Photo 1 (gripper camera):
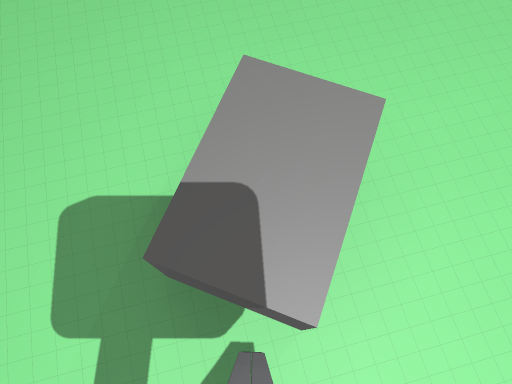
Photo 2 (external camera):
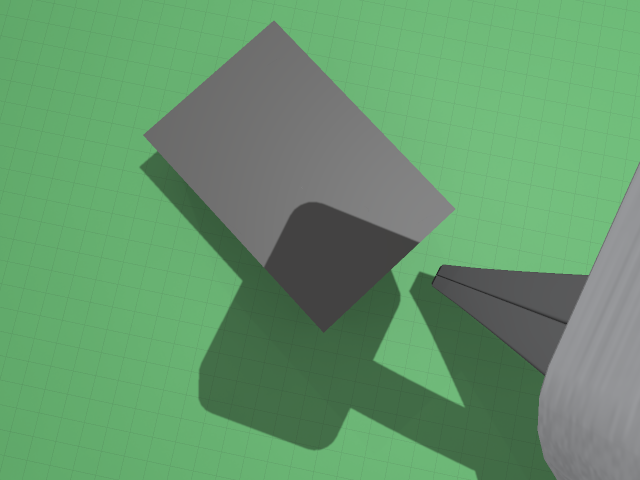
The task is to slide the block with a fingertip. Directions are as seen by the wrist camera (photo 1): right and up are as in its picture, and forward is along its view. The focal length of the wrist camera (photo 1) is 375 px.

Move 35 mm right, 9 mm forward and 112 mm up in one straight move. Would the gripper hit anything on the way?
Yes.
